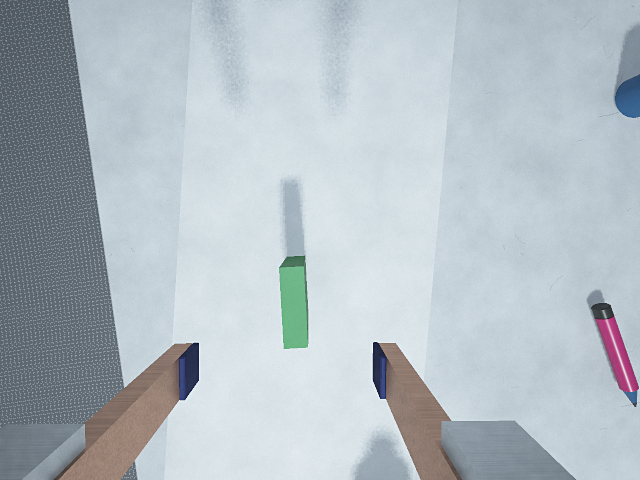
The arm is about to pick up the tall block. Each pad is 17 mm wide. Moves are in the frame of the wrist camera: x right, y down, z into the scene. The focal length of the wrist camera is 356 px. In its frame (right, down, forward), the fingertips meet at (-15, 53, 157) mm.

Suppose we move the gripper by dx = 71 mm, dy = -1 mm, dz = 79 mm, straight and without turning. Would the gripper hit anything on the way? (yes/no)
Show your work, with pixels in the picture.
Path of the gripper's tip: (286, 361) to (404, 319)
Height above the table: 204 mm to 127 mm
Nothing is in the way.
Answer: no

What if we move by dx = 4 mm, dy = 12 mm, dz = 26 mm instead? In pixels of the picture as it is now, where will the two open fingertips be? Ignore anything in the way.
(223, 367) and (372, 366)

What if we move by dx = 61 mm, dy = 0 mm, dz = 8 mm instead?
(337, 355) and (500, 355)

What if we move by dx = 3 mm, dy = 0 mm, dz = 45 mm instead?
(231, 334) and (365, 334)

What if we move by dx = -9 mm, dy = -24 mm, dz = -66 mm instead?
(75, 353) and (375, 352)

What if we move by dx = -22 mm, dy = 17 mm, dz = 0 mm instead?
(148, 400) and (322, 399)

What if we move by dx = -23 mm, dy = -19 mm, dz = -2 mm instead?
(145, 318) and (321, 318)

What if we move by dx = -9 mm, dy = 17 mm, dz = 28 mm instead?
(199, 375) and (346, 374)
